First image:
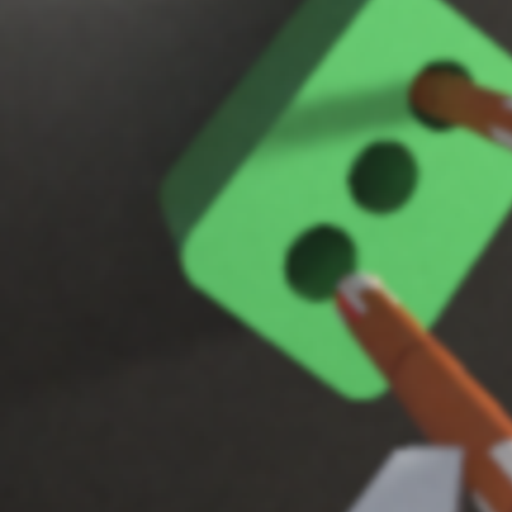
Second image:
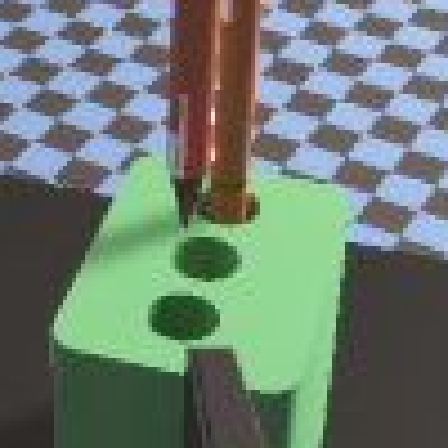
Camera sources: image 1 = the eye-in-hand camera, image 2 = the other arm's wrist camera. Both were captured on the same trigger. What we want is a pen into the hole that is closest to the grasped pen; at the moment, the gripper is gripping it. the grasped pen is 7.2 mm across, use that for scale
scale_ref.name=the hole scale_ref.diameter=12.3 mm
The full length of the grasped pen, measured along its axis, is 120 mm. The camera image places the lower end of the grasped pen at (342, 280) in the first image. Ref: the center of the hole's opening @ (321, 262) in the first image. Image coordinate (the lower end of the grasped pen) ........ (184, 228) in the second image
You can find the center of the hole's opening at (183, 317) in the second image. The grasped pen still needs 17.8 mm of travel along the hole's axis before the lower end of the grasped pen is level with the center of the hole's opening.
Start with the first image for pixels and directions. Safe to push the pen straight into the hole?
Yes. It's lined up and straight, so guide it straight in.
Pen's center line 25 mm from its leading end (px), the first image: (378, 323)
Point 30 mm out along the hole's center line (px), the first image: (358, 308)
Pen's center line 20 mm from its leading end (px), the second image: (190, 126)
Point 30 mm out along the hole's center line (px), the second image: (190, 171)
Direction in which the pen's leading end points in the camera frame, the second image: [0.01, 0.84, 0.54]
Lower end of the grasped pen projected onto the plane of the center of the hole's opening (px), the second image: (180, 312)
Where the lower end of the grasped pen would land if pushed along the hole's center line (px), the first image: (321, 255)
